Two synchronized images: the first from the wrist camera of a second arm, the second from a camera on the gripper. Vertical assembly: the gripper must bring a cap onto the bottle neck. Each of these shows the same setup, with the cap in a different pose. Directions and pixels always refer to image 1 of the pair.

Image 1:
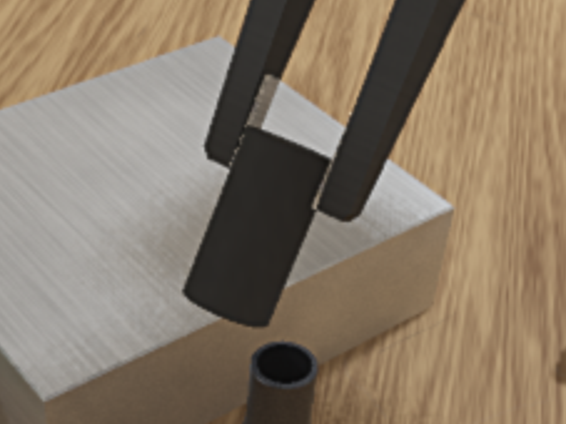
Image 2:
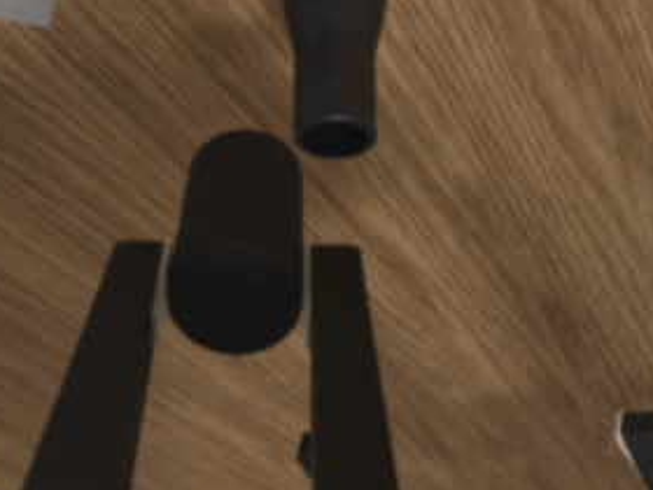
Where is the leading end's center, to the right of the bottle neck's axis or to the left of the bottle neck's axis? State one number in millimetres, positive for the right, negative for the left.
-11
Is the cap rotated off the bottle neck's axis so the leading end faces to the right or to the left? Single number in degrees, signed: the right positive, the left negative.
-17.7
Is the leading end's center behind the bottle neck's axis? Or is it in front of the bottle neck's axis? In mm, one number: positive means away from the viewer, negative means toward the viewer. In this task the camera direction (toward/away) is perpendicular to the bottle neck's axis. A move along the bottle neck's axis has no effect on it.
6
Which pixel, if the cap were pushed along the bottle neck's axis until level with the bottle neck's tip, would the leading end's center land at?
(223, 335)
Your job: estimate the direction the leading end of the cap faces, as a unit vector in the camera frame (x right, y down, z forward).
[-0.37, 0.89, 0.27]

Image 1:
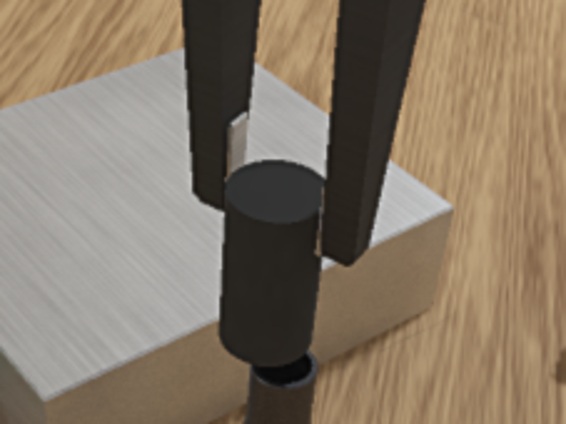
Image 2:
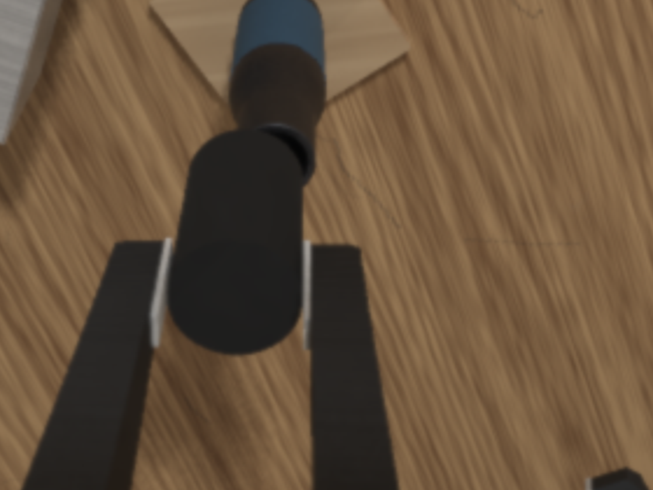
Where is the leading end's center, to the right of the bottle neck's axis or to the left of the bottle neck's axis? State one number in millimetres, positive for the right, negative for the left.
-4
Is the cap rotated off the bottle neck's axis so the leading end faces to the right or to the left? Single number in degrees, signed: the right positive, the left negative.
0.0
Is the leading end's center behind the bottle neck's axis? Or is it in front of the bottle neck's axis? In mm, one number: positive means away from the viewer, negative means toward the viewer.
2
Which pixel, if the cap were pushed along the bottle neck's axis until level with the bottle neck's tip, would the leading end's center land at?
(263, 355)
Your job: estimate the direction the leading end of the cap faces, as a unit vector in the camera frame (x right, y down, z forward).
[-0.05, 0.69, 0.72]

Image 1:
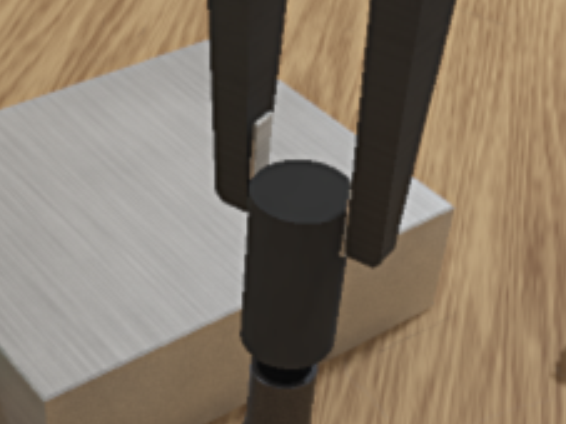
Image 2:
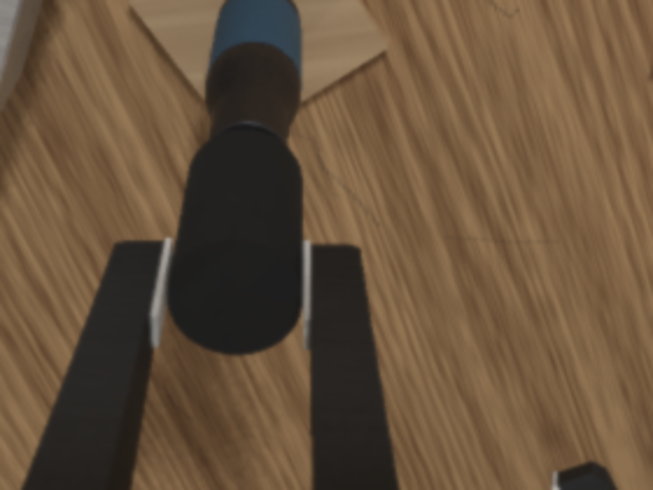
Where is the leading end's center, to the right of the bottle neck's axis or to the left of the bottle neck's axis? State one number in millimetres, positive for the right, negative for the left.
0
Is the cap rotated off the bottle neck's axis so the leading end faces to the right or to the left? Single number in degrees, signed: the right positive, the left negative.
0.0
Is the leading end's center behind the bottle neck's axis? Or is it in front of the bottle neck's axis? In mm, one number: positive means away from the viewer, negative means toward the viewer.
0
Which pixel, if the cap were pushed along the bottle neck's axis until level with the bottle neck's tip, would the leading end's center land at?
(284, 363)
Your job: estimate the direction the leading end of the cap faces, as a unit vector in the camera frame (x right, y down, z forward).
[-0.05, 0.69, 0.72]

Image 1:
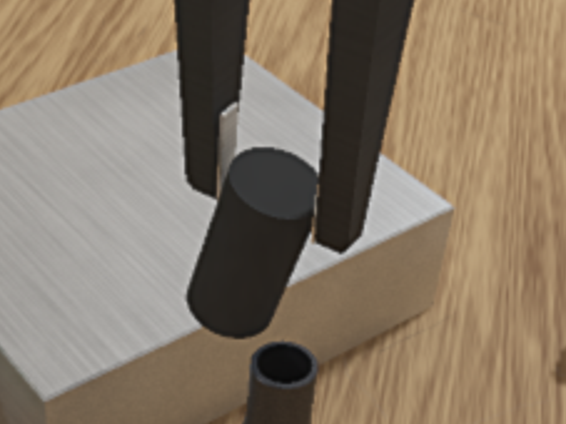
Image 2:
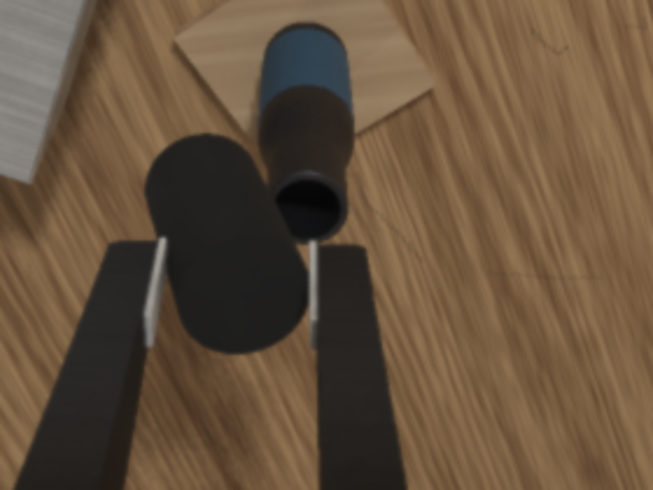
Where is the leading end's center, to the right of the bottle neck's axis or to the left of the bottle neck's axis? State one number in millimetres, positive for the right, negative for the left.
-10
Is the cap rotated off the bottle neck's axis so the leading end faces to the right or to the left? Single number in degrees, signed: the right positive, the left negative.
-12.7
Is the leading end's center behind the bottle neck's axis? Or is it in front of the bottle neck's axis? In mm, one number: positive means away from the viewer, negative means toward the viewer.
12
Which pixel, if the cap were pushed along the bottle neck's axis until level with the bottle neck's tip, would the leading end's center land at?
(229, 314)
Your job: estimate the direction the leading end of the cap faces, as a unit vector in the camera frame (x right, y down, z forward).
[-0.26, 0.58, 0.77]

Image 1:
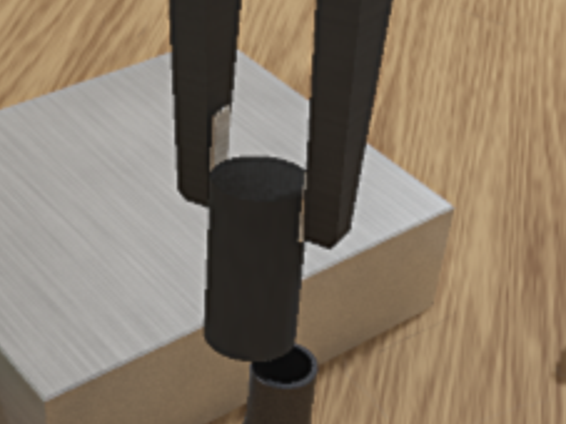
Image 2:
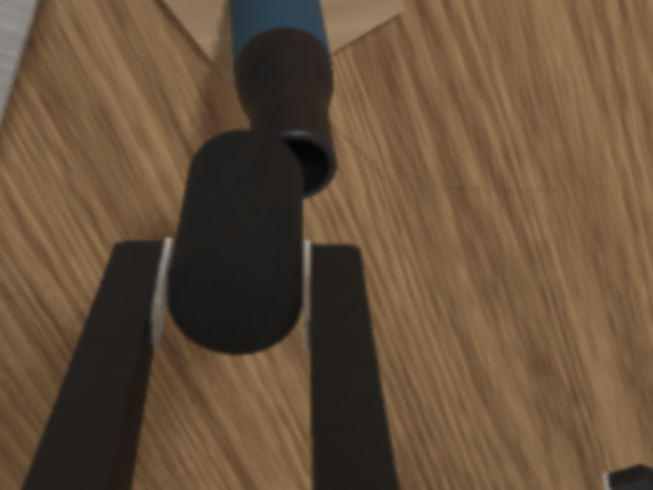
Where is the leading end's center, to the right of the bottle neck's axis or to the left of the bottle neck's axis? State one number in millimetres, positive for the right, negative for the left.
-6
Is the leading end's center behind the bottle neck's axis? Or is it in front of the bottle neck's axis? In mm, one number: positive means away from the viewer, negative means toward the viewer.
3
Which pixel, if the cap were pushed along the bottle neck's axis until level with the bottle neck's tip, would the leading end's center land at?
(248, 347)
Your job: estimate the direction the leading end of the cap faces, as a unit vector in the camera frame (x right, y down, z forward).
[-0.05, 0.79, 0.61]

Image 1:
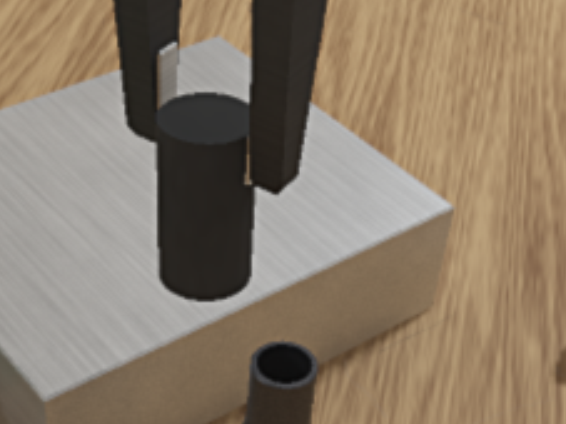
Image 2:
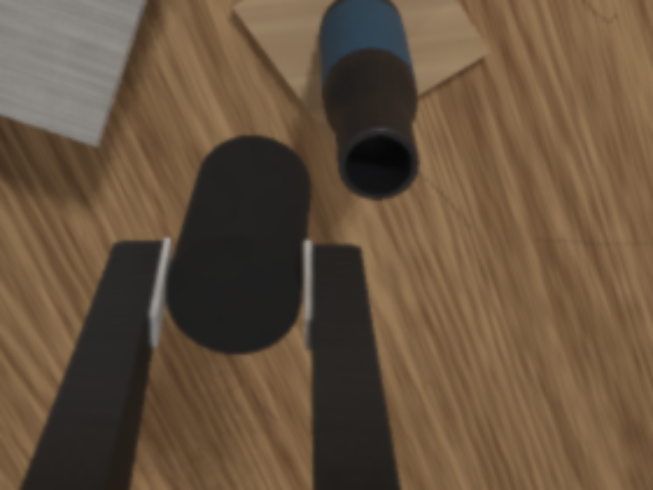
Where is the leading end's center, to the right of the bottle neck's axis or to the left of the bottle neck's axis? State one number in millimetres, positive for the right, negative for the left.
-15
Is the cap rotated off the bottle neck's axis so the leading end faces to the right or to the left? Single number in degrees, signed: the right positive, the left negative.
0.9
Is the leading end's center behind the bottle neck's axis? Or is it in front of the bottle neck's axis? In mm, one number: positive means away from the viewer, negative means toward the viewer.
10
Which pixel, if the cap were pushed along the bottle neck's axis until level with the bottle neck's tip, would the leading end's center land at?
(203, 317)
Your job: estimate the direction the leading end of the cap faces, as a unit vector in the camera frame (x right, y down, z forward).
[-0.03, 0.73, 0.68]
